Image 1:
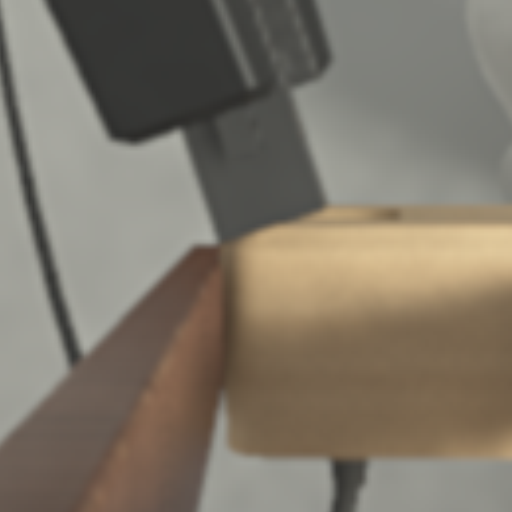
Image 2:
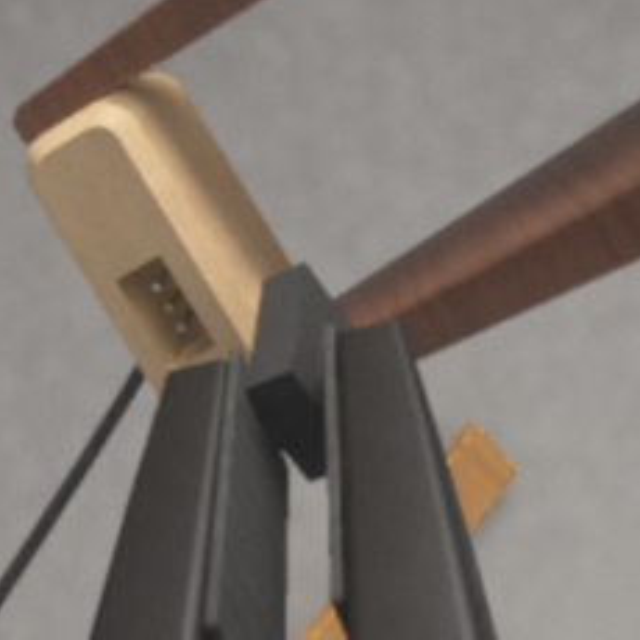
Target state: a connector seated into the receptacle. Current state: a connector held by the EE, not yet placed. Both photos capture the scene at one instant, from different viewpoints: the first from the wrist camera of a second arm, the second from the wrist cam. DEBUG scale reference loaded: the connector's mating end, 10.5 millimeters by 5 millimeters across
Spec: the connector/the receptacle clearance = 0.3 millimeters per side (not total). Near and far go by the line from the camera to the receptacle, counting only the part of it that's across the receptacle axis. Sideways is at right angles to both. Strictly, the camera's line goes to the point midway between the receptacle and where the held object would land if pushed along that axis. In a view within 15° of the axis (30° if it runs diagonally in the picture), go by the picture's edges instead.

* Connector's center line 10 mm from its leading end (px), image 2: (304,381)
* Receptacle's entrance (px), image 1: (347,214)
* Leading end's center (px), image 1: (274,226)
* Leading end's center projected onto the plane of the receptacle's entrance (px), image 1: (275,246)
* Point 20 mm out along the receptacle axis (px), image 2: (108,404)
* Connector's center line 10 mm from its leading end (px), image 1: (242,125)
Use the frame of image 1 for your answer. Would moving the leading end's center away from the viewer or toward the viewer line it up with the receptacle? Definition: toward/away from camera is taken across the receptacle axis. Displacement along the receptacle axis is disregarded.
Away
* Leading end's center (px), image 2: (311,305)
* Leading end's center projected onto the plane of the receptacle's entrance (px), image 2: (313,298)
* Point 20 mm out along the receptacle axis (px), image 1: (345,21)
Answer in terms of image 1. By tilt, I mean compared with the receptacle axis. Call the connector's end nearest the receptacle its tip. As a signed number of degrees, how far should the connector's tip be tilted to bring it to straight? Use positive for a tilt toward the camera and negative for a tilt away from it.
-11°
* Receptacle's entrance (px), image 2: (165,313)
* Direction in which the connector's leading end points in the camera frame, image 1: [0.31, 0.95, 0.06]
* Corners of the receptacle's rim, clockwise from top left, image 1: (295,208), (400,208), (400,220), (291,220)
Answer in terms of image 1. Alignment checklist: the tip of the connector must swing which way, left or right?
left
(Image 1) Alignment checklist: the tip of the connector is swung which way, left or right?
right
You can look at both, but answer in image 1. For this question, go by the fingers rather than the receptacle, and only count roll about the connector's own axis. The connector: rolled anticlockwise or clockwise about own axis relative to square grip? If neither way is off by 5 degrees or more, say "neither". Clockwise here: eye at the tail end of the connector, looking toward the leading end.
Anticlockwise
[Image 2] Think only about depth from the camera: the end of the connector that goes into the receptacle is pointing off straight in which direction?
Toward the camera
